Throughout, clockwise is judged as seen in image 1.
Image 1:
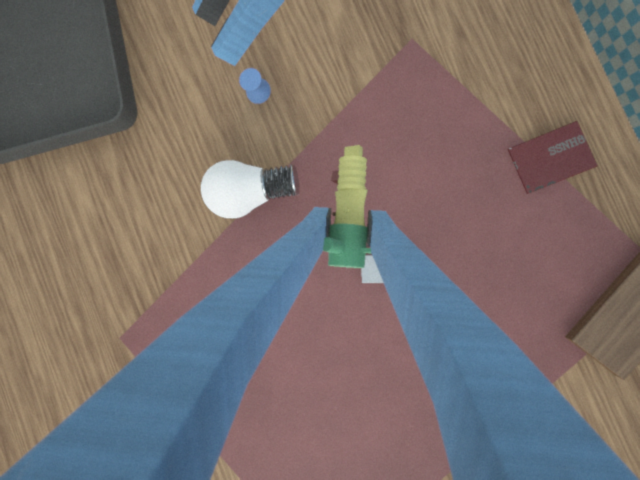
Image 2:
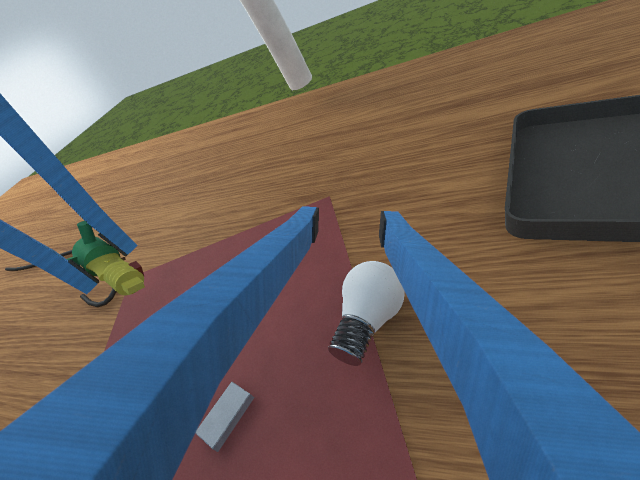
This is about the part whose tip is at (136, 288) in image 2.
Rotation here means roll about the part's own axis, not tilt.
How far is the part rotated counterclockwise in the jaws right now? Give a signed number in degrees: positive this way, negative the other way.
27
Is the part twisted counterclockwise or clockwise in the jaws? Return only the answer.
counterclockwise
